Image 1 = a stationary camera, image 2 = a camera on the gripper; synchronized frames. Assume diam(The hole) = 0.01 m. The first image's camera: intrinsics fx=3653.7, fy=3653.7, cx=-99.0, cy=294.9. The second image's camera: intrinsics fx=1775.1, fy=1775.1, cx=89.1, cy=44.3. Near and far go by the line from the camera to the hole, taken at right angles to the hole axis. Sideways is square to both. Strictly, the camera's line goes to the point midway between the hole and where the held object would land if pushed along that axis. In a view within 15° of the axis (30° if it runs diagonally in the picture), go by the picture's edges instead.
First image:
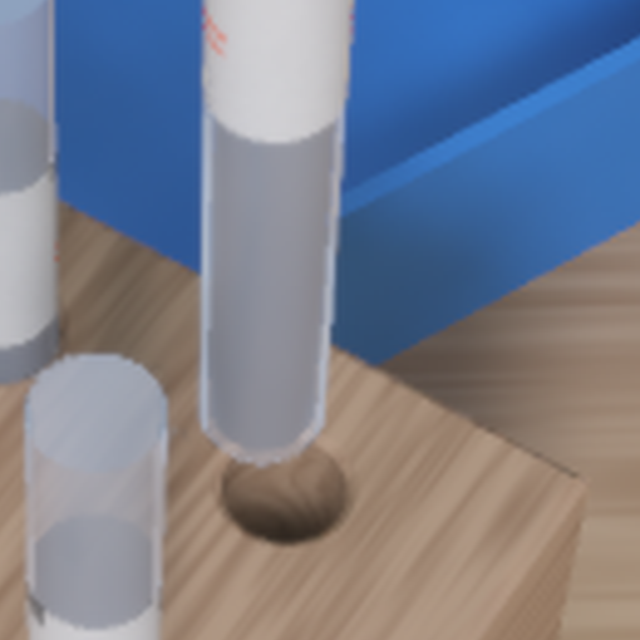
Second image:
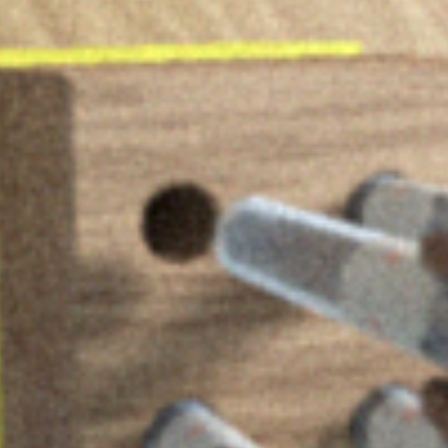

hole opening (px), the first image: (284, 484)
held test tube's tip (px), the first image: (261, 416)
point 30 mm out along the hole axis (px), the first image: (303, 261)
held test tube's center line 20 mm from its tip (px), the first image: (267, 262)
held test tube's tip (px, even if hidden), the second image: (250, 237)
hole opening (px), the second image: (180, 225)
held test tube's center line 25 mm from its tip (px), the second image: (327, 266)
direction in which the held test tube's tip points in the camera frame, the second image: [-0.23, -0.01, 0.97]
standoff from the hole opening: 15.2 mm
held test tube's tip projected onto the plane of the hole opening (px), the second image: (214, 223)
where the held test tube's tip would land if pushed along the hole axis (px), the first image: (253, 523)
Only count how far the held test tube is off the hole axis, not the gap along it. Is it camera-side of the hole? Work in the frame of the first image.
Yes.
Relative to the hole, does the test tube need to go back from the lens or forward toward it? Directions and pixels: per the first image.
Back from the lens, 3.9 mm.
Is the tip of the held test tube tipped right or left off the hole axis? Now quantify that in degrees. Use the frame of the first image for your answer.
1° right
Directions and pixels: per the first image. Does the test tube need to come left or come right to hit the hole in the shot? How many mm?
Right, 2.2 mm
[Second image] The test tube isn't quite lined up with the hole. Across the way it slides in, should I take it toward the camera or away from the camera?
toward
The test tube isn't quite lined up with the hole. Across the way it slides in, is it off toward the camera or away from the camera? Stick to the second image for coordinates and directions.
away
